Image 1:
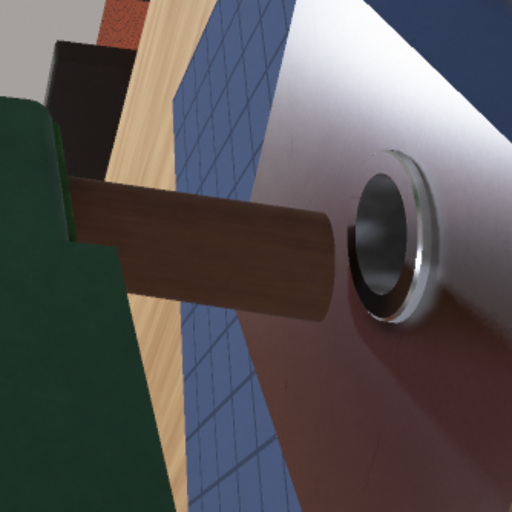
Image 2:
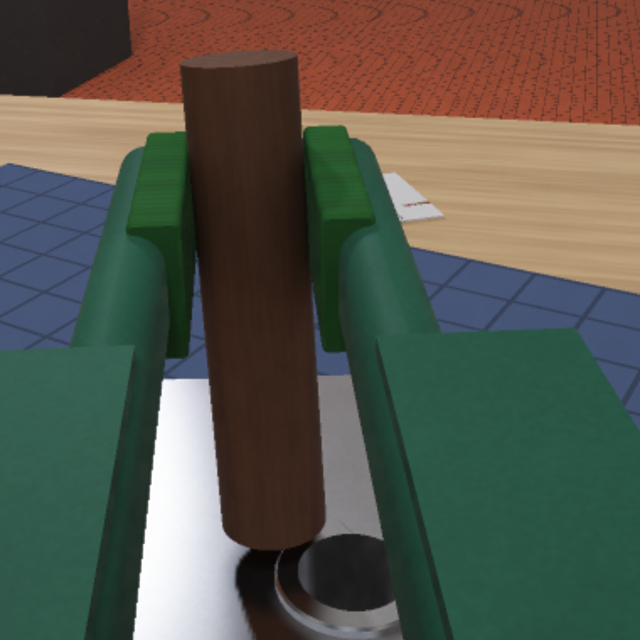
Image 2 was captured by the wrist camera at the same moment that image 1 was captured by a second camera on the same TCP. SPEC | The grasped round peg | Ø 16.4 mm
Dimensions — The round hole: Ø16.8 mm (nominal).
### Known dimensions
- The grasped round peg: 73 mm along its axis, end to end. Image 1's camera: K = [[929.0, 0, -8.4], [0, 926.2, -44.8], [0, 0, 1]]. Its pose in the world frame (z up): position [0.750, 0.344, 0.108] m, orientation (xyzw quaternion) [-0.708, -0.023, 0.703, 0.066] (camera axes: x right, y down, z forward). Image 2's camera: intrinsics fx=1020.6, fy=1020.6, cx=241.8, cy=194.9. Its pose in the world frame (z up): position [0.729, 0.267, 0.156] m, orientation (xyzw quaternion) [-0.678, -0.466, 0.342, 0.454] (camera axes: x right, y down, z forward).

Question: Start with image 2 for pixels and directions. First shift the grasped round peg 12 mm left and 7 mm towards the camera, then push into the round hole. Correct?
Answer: Not yet. That move goes the wrong way. Tilt the grasped round peg's tail end 2 deg right and 6 deg towards the camera, pivoting on its tip. Shift the grasped round peg 12 mm right and 7 mm towards the camera. Then push it straight in.
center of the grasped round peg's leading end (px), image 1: [319, 266]
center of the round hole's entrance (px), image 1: [379, 232]
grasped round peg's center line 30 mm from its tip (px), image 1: [125, 237]
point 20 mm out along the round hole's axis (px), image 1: [241, 215]
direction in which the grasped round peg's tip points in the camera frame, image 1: [0.99, 0.12, -0.10]
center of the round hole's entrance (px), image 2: [353, 570]
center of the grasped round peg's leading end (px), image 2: [273, 519]
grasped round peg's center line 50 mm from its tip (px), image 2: [250, 214]
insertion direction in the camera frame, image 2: [0.04, 0.93, 0.35]
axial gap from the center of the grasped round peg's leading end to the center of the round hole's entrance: 4 mm
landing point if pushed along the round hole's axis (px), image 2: [274, 537]
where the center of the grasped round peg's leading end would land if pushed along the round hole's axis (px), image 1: [342, 269]
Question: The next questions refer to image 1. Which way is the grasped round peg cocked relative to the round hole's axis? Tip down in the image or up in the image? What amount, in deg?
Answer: down, 1 deg
